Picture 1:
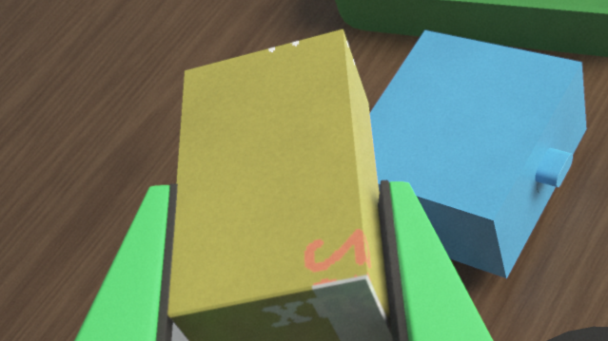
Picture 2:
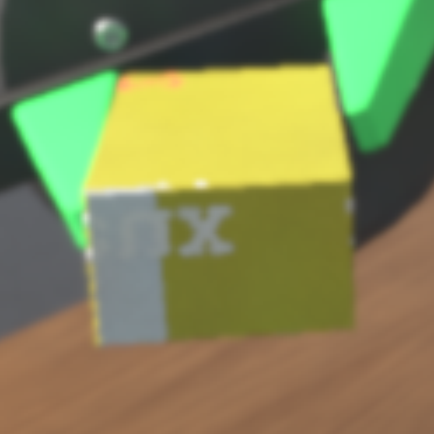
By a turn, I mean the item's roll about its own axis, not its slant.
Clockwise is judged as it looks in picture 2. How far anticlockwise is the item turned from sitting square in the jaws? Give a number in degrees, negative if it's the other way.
-18
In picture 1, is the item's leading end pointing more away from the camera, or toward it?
away
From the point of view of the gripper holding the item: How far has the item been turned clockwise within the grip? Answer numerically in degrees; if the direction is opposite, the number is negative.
-18
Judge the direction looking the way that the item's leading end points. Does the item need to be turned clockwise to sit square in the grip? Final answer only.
yes
